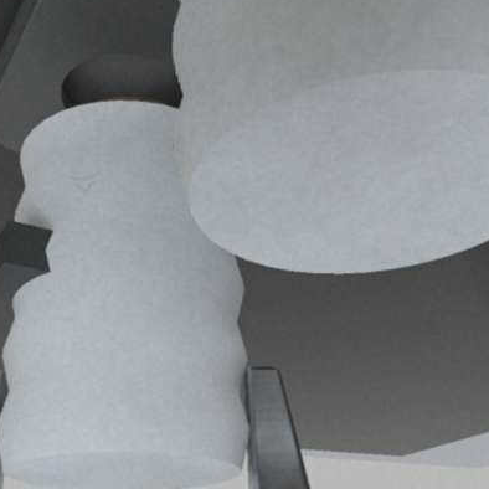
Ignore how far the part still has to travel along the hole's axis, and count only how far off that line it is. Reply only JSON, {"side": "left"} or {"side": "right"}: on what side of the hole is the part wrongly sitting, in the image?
{"side": "right"}

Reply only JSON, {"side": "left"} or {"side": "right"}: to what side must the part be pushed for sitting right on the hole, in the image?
{"side": "left"}

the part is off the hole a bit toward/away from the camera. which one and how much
toward, 3.5 mm

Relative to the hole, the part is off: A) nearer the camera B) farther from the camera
A
